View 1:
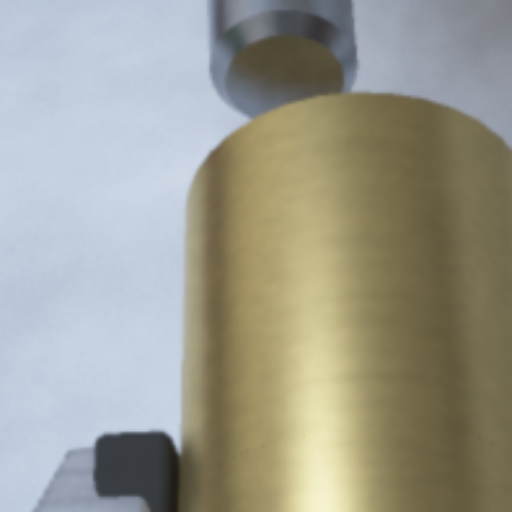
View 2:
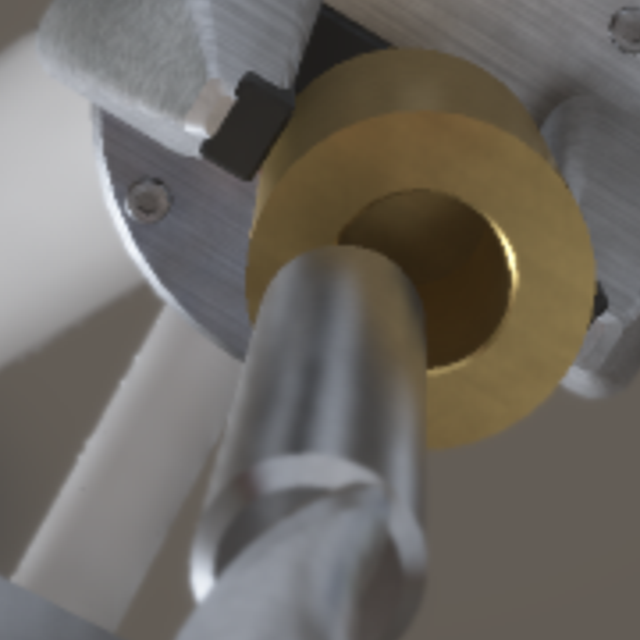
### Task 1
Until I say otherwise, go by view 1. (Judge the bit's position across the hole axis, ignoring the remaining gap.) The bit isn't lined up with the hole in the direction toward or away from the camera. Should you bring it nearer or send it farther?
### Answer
Farther
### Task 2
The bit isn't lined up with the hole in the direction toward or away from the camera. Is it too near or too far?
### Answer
Too near
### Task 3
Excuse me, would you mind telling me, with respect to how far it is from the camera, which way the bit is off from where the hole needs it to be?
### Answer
Too near the camera
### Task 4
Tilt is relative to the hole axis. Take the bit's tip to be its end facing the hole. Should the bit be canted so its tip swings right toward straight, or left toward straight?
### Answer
Left
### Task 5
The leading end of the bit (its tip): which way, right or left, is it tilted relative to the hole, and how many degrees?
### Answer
Right, 2°
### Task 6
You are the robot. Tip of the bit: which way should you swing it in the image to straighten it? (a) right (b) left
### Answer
b
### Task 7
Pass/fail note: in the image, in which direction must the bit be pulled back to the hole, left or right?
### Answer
Right
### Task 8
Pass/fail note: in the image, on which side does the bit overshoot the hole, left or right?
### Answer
Left
